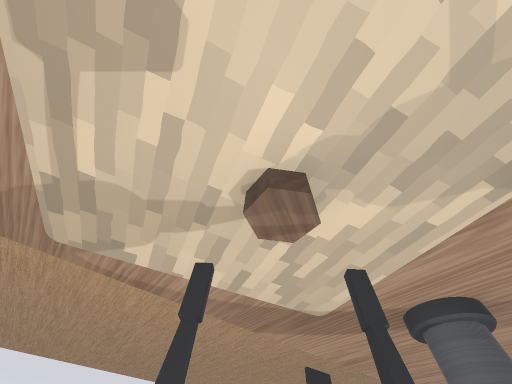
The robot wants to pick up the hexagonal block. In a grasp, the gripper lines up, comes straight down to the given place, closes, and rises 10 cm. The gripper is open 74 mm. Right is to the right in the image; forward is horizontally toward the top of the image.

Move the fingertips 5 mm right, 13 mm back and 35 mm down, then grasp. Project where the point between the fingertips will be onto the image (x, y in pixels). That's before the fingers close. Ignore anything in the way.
(282, 237)

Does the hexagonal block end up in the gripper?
No

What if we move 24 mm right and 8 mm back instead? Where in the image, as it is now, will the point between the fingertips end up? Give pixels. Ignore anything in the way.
(318, 279)

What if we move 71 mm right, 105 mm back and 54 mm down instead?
(336, 284)

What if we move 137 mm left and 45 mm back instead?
(85, 297)

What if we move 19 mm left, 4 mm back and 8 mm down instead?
(246, 259)

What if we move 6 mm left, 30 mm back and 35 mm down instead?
(266, 252)

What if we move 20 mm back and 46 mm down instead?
(274, 233)
